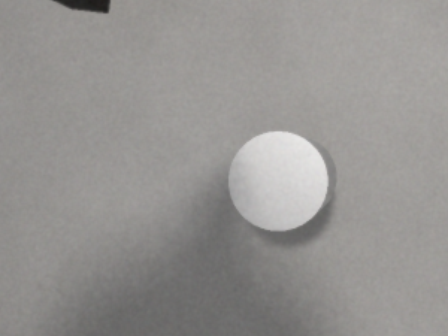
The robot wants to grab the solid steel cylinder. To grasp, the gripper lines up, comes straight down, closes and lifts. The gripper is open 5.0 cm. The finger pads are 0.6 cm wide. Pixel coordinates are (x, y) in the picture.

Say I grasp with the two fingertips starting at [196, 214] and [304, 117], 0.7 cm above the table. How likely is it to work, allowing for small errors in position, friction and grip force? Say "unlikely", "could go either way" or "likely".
unlikely
